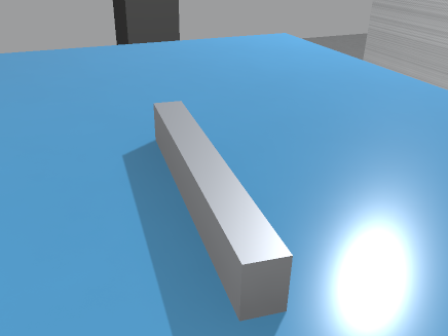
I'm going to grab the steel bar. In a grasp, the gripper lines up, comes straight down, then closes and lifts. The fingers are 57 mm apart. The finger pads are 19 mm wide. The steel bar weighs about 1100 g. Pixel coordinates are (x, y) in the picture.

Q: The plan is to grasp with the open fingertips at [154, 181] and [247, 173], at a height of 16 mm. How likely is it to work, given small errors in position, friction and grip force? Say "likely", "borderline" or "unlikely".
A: likely
